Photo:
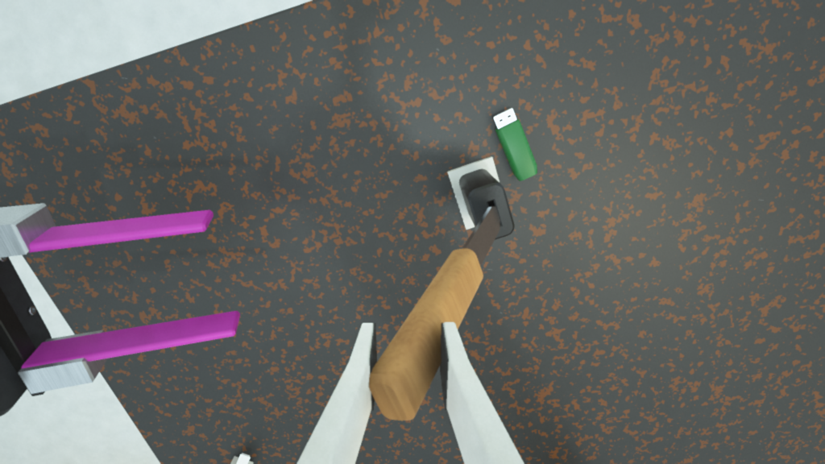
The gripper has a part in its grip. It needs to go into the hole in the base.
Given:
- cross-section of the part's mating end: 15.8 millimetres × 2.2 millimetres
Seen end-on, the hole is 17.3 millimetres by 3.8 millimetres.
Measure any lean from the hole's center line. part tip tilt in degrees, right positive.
24.5
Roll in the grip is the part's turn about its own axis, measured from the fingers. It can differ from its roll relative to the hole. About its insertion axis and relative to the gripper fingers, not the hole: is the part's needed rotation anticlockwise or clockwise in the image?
clockwise
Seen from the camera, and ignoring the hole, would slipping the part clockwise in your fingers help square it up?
Yes
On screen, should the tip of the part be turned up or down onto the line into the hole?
down
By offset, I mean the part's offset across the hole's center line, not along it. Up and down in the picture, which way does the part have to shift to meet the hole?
Down
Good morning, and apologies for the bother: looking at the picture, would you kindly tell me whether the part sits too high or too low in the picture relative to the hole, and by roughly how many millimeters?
Too high, by 2.1 mm
